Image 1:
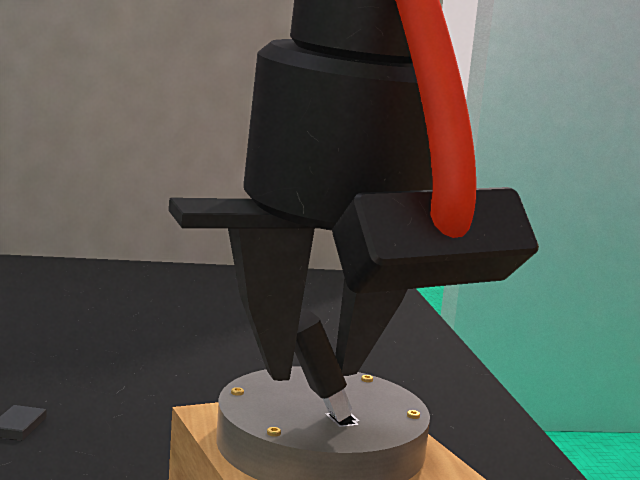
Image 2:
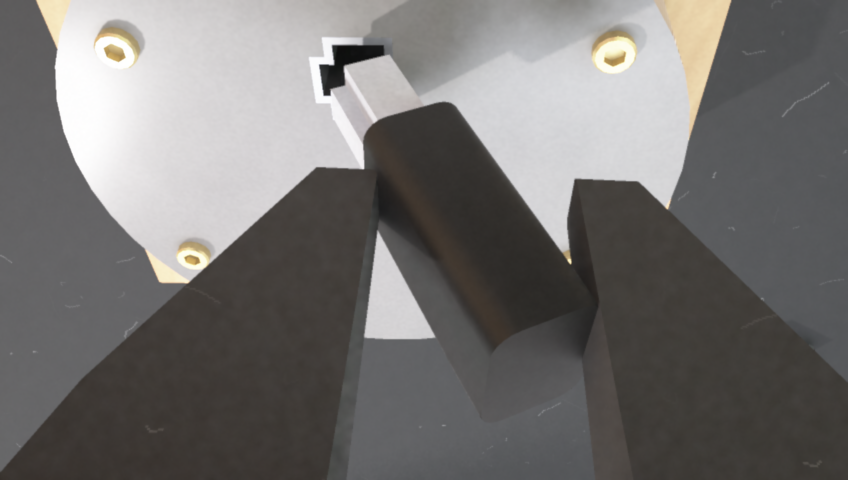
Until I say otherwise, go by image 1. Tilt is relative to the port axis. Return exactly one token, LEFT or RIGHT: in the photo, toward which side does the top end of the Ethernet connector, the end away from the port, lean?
LEFT

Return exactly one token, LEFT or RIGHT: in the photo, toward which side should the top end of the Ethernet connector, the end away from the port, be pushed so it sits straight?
RIGHT

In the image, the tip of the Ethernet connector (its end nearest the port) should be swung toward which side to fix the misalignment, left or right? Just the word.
left

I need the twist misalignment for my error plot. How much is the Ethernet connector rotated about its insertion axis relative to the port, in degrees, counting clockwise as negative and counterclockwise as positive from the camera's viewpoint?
-2°

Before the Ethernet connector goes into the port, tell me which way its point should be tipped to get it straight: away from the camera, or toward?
Toward

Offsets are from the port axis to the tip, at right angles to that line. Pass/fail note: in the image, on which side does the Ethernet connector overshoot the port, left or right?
Left

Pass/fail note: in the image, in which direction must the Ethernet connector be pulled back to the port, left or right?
Right
